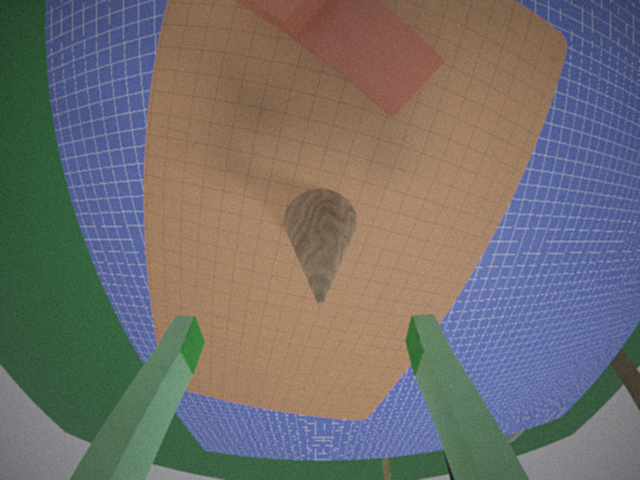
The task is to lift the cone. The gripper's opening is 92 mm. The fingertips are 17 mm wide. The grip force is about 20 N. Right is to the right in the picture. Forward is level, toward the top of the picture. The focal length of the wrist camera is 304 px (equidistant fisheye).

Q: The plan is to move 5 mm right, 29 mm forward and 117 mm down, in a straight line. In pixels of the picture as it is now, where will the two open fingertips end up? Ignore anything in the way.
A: (253, 179) and (381, 177)

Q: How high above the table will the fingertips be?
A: 8 mm

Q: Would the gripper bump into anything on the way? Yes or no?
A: No

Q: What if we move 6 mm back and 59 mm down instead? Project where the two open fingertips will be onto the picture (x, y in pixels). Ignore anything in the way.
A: (232, 265) and (384, 263)

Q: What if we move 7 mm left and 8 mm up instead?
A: (181, 341) and (395, 344)

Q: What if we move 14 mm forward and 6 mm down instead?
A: (196, 297) and (410, 295)

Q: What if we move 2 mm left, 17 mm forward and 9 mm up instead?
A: (179, 316) and (416, 316)
